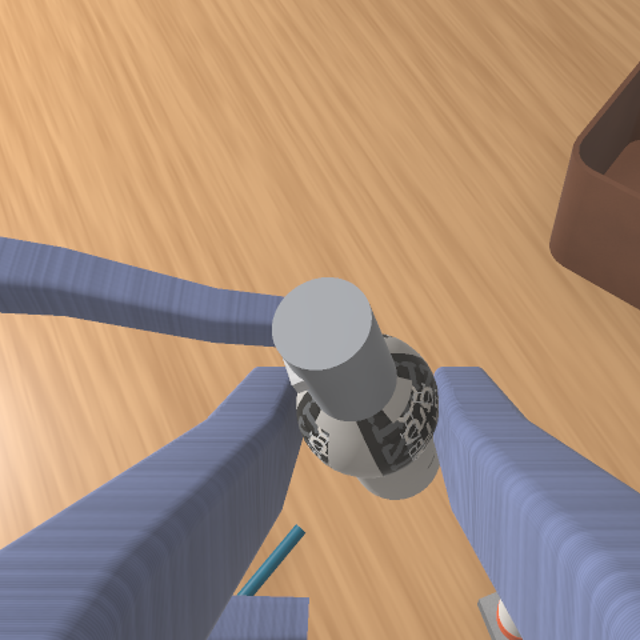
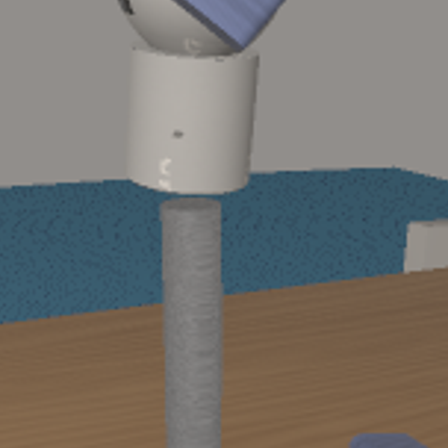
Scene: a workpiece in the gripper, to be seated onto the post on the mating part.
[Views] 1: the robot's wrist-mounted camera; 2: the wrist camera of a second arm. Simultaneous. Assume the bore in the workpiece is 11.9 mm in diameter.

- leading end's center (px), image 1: [396, 454]
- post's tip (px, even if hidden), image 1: [568, 487]
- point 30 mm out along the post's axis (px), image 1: [589, 430]
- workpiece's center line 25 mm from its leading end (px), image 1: [373, 413]
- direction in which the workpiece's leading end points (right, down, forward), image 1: [0.19, 0.49, 0.85]
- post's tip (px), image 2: [191, 203]
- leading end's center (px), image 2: [186, 176]
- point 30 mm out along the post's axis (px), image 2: [187, 39]
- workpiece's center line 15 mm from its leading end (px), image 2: [193, 75]
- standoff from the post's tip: 11.9 mm
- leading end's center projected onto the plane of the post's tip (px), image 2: [187, 255]
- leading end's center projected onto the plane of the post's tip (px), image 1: [400, 475]
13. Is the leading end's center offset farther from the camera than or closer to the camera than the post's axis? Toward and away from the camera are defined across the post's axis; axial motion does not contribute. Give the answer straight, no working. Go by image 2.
closer
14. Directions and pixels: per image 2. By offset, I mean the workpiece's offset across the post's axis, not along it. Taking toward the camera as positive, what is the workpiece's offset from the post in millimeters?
35.3 mm
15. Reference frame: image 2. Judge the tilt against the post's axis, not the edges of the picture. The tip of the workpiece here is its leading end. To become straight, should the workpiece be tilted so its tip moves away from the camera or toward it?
It should be tilted so its tip moves toward the camera.
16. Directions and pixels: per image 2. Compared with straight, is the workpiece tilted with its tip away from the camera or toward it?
It's tilted with its tip away from the camera.
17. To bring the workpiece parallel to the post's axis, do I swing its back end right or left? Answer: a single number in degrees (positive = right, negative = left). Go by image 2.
-5
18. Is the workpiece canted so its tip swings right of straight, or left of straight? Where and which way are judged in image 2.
Left
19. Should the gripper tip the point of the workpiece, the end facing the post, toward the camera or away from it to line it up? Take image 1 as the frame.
Toward the camera
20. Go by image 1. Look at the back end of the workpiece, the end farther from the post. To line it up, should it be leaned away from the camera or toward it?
Away
